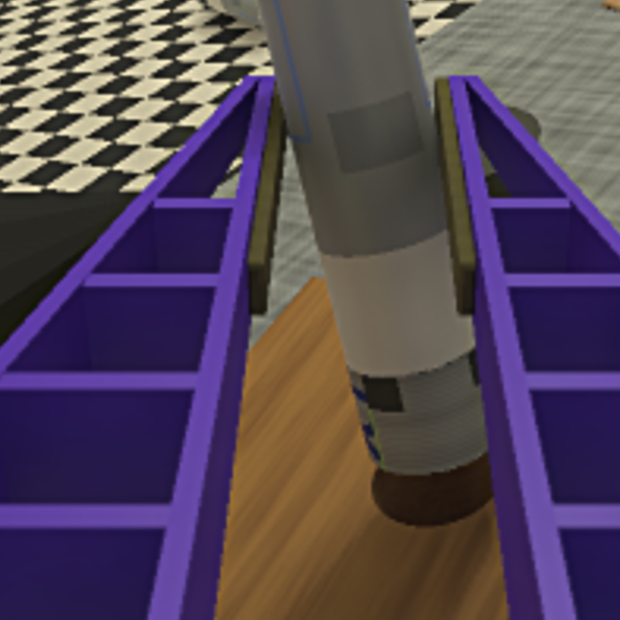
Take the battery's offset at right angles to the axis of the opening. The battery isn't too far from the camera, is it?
No, it isn't.
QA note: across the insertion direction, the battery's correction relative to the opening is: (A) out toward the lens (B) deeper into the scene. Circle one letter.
B
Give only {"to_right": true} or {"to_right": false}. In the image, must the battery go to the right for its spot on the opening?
{"to_right": false}
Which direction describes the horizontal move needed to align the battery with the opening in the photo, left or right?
Left
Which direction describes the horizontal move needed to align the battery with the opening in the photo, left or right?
Left
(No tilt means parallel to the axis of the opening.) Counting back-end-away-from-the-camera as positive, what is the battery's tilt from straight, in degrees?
12 degrees
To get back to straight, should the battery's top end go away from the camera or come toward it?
Toward
